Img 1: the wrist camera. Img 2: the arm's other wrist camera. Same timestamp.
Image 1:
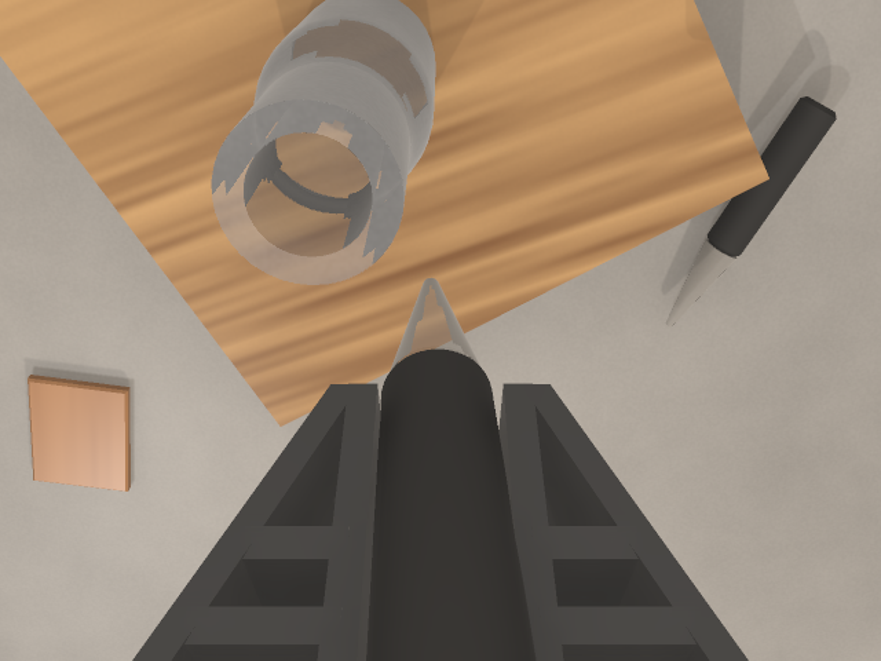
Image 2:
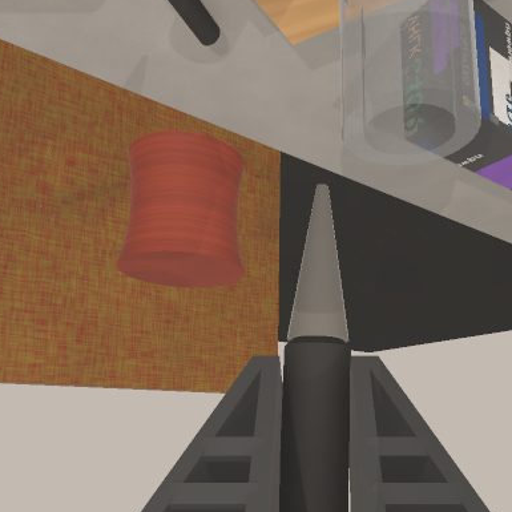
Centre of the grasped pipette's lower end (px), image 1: [430, 285]
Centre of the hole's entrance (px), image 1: [308, 196]
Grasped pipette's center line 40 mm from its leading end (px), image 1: [445, 555]
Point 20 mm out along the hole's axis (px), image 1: [277, 267]
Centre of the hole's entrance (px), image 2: [409, 131]
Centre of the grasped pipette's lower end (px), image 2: [322, 186]
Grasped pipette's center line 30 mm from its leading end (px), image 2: [315, 412]
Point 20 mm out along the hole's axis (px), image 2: [414, 260]
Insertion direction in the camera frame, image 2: [0.00, -0.98, 0.19]
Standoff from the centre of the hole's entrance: 11.4 mm
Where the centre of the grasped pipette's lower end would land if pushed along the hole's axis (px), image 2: [322, 110]
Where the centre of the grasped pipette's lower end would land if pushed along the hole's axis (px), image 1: [432, 244]
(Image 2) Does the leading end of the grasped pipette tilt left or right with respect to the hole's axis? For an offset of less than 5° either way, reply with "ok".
ok
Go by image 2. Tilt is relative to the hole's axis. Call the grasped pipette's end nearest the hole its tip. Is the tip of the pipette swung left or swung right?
It's swung right.
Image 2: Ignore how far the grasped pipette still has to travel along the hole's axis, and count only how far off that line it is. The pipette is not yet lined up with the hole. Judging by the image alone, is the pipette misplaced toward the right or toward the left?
Toward the left
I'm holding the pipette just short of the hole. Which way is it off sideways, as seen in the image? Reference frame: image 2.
Left.
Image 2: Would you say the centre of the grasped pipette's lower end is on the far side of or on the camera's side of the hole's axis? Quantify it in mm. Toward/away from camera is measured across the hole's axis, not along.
Camera's side, 6.7 mm
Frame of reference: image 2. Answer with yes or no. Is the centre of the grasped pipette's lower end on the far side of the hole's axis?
No
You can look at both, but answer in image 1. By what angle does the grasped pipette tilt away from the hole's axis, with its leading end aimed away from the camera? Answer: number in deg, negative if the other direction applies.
1
